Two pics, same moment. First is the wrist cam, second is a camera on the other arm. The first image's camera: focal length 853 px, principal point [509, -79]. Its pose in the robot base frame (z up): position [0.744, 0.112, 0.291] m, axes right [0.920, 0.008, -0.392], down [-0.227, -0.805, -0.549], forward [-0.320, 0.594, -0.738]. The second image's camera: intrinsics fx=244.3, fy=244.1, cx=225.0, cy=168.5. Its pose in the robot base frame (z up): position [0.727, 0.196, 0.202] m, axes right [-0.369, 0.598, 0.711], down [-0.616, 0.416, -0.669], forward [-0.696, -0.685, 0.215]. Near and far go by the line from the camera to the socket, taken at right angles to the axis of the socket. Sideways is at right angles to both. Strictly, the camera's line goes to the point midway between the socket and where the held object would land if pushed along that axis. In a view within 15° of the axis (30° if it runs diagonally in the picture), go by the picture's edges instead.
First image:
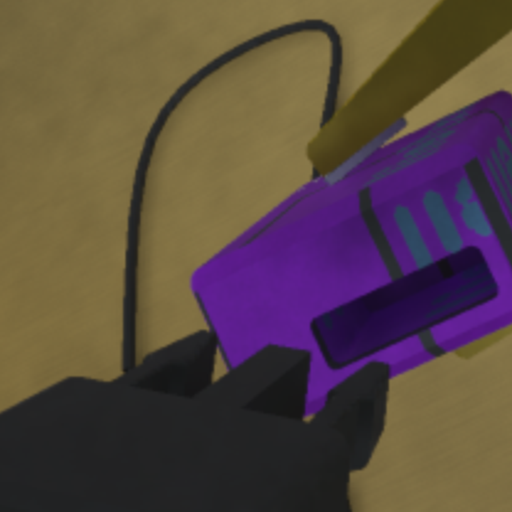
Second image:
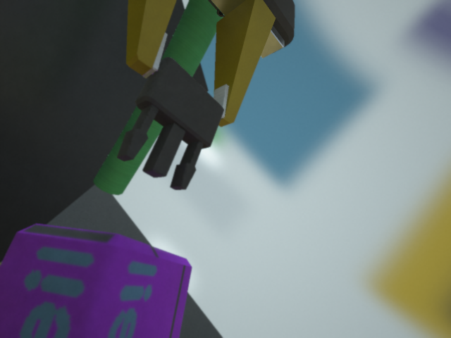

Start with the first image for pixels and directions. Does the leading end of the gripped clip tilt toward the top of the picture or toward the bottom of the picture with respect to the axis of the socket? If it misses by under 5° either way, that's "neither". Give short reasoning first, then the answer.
Leading end at [288, 379]
20 mm back along its center line: [189, 461]
If it were straight, that would be at [203, 493]
The difference has a component of 29.7 px toward the top of the picture
At about 11.24 px/mm, that's 29.7 / 11.24 = 2.6 mm
Its rear end leans asin(2.6 / 20) = 7° that way, so its leading end points toward the bottom of the picture
=> Down

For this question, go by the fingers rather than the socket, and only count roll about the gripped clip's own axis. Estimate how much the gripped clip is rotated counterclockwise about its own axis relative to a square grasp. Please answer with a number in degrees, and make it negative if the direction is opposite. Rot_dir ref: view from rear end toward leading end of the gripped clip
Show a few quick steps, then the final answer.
Across its leading end, its midline runs from [284, 413] to [292, 345]
Square in the fingers, that would run from [284, 413] to [291, 345]
So it's rolled about 1° clockwise
=> -1

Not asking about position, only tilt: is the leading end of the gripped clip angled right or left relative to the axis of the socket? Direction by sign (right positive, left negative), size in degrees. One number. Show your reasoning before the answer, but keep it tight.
Leading end at [288, 379]
20 mm back along its center line: [189, 461]
If it were straight, that would be at [203, 493]
The difference has a component of 15.8 px left
At about 10.55 px/mm, that's 15.8 / 10.55 = 1.5 mm
Its rear end leans asin(1.5 / 20) = 4° that way, so its leading end points right
=> 4

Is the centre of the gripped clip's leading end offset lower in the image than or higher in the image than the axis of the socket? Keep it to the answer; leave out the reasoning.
Higher

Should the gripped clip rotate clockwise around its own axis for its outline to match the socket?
No

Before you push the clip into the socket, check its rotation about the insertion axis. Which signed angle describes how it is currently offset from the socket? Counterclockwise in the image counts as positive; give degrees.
-31°

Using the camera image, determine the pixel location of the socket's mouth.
[403, 308]

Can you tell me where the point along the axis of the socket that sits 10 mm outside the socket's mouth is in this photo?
[383, 342]

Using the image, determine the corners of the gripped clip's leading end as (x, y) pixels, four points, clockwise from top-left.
[198, 328], [391, 363], [383, 432], [189, 394]

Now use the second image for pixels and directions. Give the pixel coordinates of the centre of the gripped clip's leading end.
[153, 174]

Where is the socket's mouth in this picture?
[105, 240]

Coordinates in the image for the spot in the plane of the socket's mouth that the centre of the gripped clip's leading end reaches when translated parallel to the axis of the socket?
[132, 245]

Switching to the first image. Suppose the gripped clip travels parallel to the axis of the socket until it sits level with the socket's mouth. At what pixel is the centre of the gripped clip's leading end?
[350, 295]

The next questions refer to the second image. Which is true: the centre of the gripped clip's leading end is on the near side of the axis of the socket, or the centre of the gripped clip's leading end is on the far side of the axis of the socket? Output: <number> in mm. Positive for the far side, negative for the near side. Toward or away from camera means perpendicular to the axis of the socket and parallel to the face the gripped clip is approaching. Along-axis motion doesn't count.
2.5

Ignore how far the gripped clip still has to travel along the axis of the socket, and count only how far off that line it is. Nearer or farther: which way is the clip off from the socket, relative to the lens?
Farther

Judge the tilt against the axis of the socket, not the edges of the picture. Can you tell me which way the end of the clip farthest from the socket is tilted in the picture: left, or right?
Right

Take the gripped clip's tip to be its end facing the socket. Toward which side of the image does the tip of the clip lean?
Left
